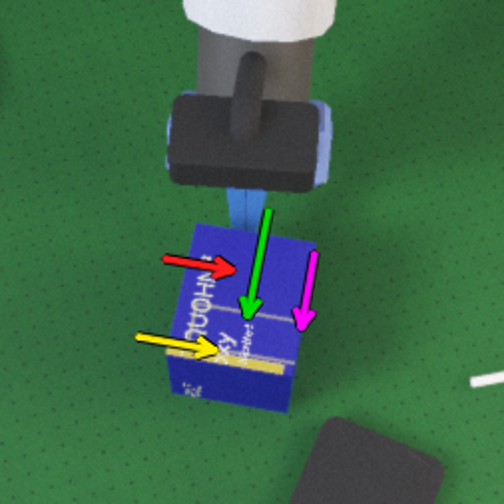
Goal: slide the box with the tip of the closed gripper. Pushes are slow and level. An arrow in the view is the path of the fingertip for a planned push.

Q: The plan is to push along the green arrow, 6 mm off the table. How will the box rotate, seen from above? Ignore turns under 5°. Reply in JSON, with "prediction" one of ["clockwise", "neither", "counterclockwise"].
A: {"prediction": "neither"}
